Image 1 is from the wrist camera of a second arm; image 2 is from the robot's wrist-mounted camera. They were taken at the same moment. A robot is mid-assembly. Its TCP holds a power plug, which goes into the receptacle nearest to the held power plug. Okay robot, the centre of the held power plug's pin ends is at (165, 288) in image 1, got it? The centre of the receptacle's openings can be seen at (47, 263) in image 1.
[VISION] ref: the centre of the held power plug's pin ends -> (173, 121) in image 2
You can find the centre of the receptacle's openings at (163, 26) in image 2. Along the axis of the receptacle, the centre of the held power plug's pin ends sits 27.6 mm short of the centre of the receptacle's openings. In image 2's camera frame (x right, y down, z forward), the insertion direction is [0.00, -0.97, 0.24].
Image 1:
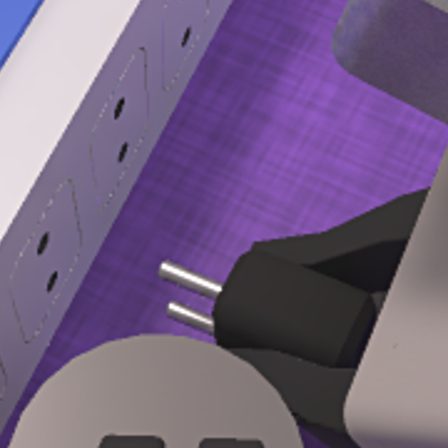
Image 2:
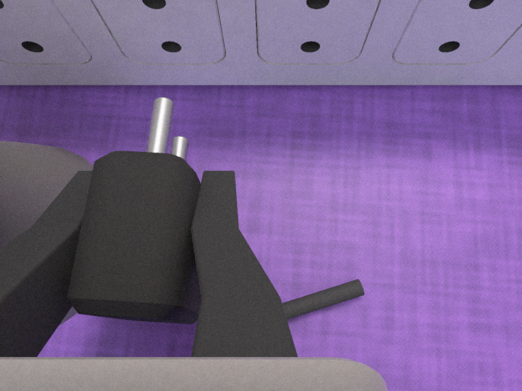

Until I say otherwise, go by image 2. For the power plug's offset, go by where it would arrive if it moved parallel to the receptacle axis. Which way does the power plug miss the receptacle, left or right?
right
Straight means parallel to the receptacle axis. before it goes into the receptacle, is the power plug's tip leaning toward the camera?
no
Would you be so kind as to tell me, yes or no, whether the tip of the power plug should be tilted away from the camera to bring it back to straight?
No
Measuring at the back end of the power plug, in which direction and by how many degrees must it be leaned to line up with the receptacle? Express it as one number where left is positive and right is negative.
-4°
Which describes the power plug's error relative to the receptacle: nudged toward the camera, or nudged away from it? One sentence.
It's nudged toward the camera.
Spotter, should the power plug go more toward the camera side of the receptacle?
No
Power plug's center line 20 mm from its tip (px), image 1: (245, 322)
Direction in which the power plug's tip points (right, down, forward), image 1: [-0.89, -0.37, 0.27]
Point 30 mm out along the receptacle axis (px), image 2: (156, 132)
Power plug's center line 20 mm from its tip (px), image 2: (162, 198)
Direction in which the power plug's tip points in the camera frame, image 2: [0.06, -0.95, 0.31]
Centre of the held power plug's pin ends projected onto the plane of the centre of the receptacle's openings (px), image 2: (179, 23)
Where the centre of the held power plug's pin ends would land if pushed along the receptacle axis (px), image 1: (55, 245)
